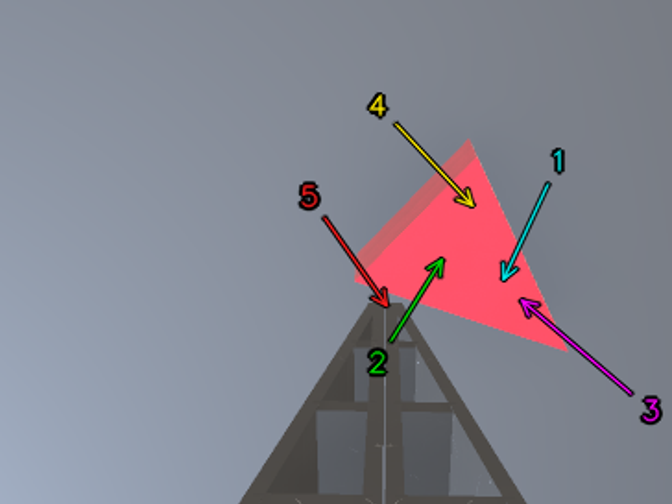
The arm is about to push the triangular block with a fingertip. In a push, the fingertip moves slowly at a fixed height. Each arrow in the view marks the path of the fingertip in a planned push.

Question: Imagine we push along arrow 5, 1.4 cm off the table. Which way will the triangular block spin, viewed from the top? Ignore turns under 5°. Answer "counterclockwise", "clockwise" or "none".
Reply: counterclockwise
